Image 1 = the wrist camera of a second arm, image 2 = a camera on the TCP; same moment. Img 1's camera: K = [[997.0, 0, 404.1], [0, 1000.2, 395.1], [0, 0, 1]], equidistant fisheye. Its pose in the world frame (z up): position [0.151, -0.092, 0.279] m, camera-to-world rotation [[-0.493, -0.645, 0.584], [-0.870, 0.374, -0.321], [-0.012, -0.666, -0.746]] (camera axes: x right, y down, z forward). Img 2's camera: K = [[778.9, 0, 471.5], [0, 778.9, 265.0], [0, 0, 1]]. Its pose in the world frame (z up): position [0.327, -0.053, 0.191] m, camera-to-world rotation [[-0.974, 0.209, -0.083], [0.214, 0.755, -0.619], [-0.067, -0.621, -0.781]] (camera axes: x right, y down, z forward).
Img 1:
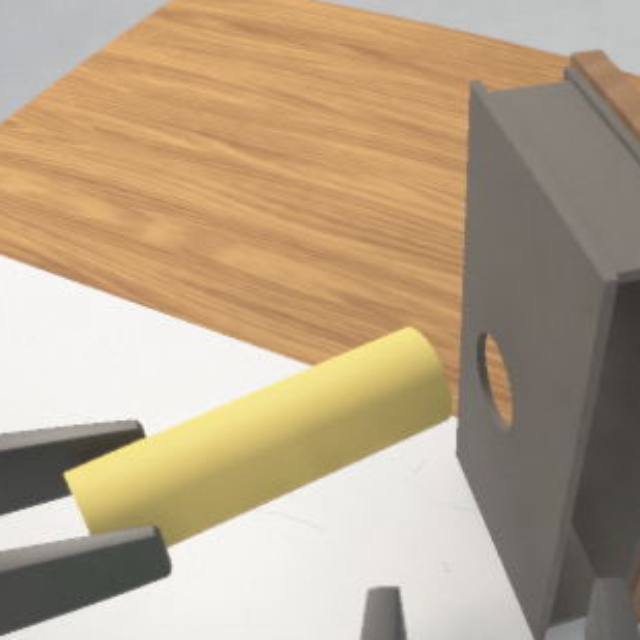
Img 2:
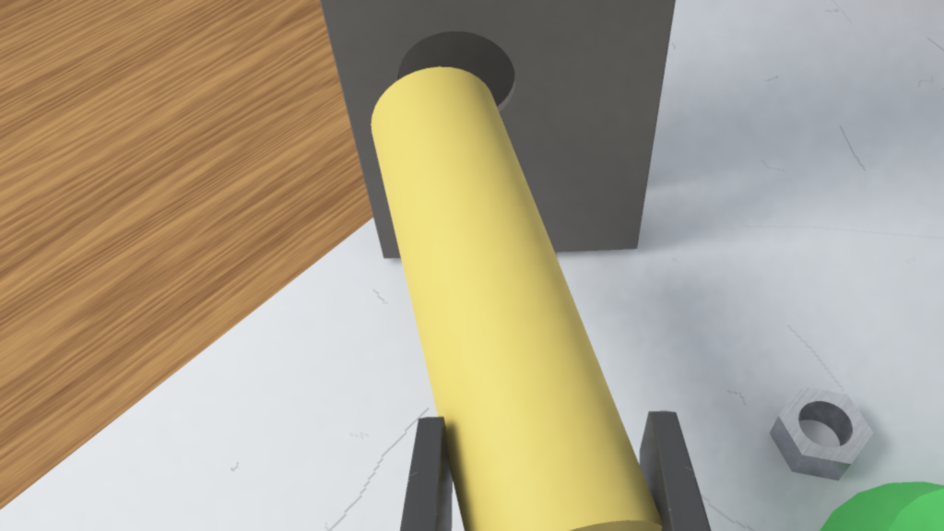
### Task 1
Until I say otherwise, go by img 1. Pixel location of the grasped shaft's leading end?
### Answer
[425, 374]
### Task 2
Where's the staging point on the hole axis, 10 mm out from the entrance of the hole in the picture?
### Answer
[460, 389]
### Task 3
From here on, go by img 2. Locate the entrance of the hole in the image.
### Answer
[456, 81]
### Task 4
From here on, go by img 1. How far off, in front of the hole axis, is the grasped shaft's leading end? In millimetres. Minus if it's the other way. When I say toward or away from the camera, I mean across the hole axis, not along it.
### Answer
0.5
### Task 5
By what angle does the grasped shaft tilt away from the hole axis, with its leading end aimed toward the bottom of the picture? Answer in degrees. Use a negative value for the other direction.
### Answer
-10
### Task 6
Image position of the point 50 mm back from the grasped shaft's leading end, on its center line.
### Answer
[263, 445]
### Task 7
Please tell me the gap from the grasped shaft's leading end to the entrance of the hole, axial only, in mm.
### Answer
19.1 mm
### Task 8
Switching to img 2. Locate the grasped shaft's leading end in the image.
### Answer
[433, 120]
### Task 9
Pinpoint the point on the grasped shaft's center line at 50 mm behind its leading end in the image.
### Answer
[487, 290]
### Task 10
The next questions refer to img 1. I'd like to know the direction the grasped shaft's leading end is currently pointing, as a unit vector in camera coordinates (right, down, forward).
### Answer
[0.86, -0.38, 0.33]
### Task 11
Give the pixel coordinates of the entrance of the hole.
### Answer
[493, 381]
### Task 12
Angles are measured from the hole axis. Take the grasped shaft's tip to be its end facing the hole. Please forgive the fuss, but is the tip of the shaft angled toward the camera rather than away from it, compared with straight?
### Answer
No
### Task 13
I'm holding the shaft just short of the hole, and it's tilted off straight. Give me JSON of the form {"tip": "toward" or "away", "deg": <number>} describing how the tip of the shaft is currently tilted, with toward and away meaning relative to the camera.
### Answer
{"tip": "away", "deg": 9}
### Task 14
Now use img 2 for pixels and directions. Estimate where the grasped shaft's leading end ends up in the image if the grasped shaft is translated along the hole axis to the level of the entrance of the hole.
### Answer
[436, 67]
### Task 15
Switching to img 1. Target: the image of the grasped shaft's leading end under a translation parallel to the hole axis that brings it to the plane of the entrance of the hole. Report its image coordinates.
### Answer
[489, 360]
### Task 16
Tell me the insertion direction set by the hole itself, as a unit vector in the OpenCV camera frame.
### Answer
[0.96, -0.22, 0.18]
